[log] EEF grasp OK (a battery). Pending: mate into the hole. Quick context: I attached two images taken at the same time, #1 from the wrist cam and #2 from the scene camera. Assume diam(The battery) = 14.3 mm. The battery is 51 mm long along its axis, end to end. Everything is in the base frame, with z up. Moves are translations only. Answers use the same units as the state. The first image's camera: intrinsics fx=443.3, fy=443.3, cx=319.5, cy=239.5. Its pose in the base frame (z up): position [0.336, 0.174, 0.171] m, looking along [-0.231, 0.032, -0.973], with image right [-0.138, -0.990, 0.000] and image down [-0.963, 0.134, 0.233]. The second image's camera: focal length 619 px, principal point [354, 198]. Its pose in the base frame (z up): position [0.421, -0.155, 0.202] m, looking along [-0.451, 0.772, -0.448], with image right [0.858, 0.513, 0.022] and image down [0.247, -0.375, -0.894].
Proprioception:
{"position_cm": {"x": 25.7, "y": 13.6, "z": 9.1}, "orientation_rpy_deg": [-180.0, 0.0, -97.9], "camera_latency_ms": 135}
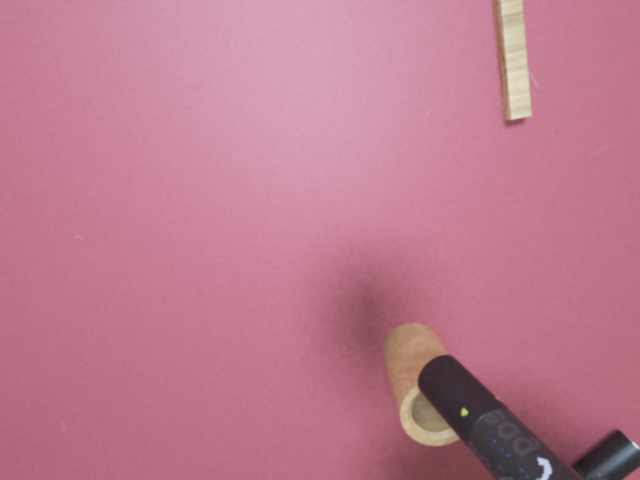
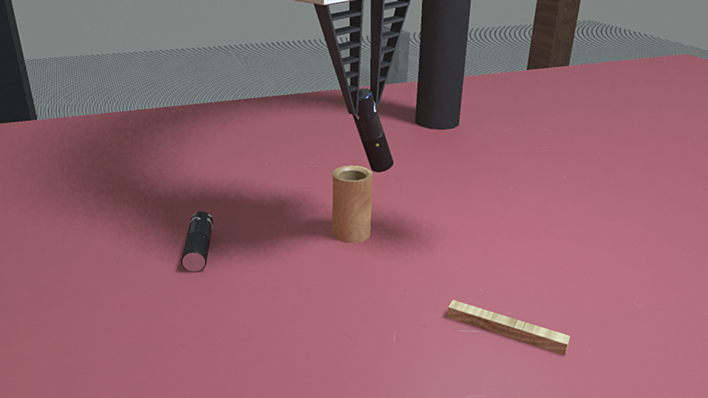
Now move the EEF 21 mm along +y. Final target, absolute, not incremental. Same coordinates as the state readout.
{"x": 25.7, "y": 15.7, "z": 9.1}
